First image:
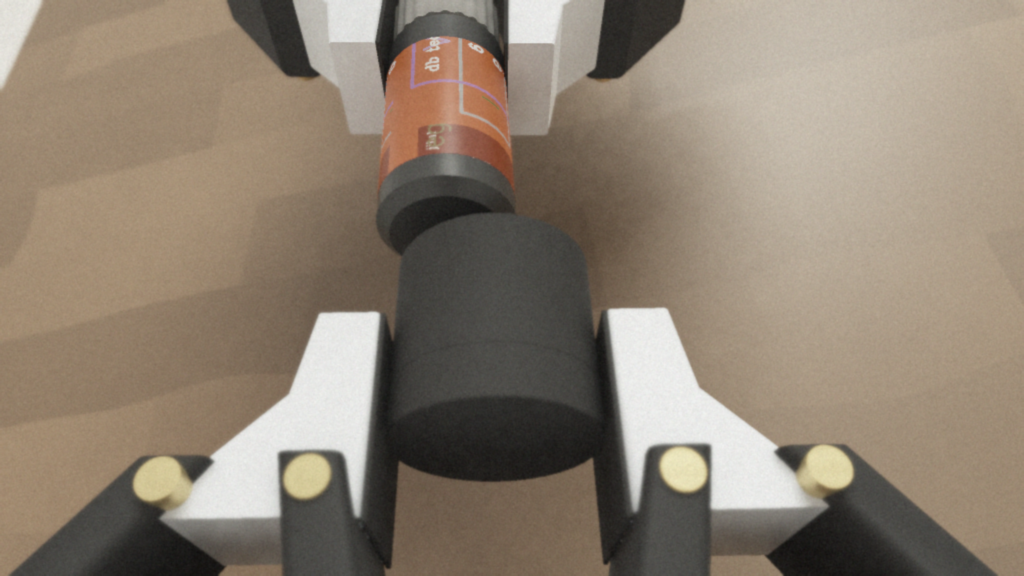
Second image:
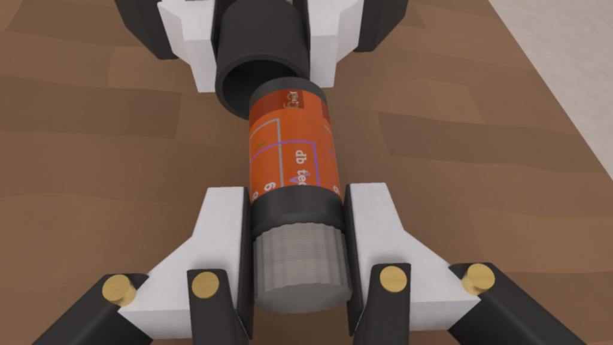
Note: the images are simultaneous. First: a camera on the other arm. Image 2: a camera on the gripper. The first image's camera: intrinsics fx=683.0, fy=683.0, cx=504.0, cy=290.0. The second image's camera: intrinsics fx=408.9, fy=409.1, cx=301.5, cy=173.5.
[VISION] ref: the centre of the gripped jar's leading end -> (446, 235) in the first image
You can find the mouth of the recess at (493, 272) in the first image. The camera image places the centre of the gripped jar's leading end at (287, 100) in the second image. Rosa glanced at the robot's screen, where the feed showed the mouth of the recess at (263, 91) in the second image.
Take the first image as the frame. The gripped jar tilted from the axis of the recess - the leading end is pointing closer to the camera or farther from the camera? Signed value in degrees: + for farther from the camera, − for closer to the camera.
-1

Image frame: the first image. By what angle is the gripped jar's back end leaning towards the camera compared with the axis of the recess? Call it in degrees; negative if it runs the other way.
-1

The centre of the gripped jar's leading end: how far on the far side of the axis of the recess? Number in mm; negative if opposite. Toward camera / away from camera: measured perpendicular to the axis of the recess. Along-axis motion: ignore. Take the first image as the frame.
-1

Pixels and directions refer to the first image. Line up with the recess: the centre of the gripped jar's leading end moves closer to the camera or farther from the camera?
Farther
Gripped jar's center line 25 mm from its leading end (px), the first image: (446, 121)
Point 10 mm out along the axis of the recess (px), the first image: (492, 220)
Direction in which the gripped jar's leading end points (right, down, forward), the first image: [0.05, 0.81, -0.58]
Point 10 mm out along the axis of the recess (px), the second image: (263, 118)
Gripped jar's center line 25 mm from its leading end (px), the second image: (294, 177)
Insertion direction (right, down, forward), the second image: [-0.05, -0.83, 0.56]
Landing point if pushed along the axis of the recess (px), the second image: (287, 85)
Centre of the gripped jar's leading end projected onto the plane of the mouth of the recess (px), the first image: (445, 266)

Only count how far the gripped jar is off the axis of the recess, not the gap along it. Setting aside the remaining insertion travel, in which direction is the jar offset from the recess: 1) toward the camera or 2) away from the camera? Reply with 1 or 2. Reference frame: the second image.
1

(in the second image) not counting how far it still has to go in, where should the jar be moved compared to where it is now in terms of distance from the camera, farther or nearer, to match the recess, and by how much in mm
farther, 2 mm

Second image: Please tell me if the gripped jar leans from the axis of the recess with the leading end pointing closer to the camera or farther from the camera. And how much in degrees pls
1 degree closer
